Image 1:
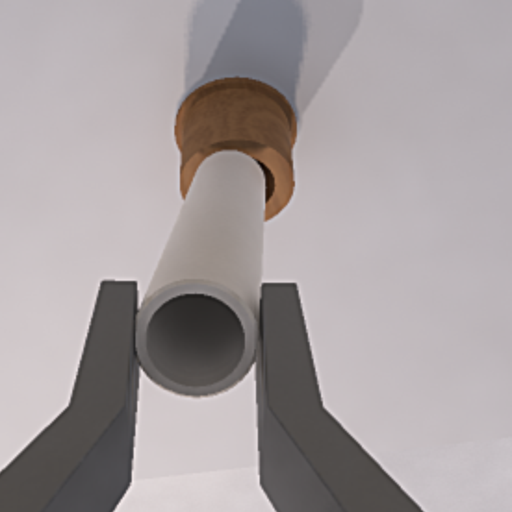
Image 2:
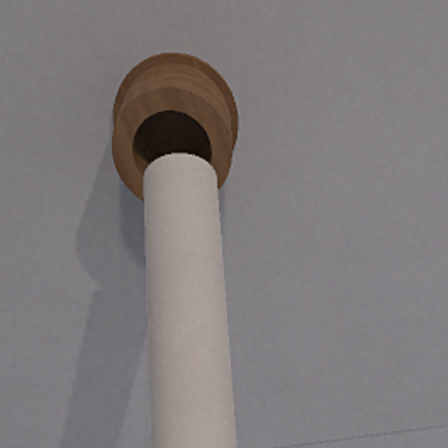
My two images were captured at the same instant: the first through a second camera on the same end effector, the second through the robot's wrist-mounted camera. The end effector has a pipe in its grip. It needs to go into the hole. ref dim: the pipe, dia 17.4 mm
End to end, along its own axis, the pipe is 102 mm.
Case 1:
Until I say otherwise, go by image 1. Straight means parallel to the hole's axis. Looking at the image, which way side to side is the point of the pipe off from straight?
Right
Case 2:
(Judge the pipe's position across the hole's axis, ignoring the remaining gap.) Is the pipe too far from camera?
No
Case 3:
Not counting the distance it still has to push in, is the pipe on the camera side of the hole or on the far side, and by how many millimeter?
On the camera side, 5 mm.
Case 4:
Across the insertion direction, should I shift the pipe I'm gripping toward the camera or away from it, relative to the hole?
I should shift it away from the camera.
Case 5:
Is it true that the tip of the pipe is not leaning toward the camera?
Yes
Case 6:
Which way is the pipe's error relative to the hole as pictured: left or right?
Left
